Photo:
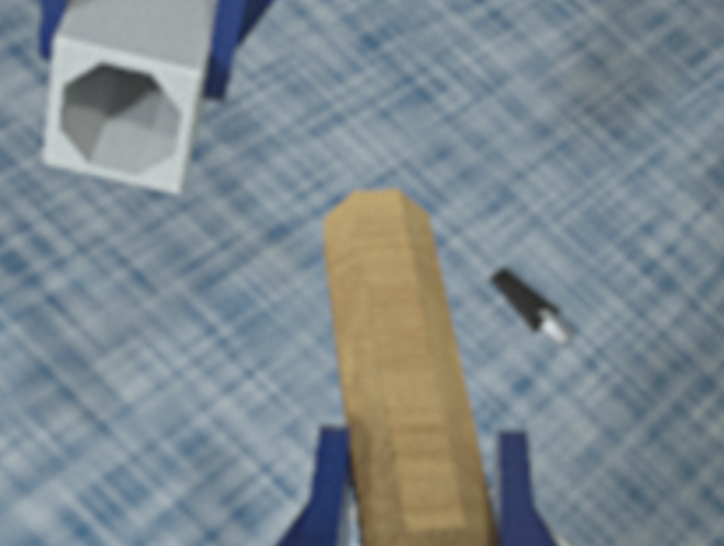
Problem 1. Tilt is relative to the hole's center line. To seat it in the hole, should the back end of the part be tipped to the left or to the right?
left
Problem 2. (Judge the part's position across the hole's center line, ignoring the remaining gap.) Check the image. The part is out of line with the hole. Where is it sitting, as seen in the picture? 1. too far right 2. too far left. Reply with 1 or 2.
1
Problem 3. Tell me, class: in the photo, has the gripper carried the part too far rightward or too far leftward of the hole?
It has carried it too far rightward.
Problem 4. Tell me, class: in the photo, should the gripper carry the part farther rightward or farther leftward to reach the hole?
It should carry it farther leftward.
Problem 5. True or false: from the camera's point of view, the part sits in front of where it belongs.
False
